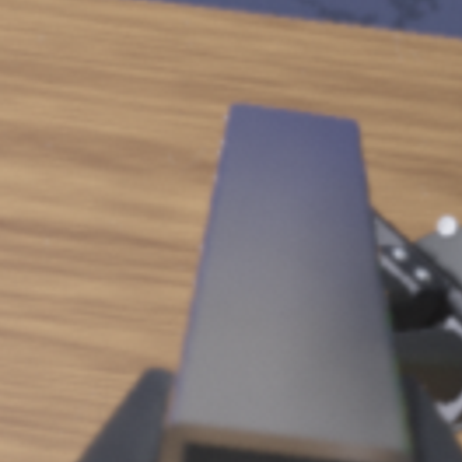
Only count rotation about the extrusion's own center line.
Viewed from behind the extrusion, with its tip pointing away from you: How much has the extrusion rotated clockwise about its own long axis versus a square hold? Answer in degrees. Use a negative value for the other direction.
+6

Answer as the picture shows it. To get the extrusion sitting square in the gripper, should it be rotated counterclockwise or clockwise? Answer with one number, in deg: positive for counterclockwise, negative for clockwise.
+6
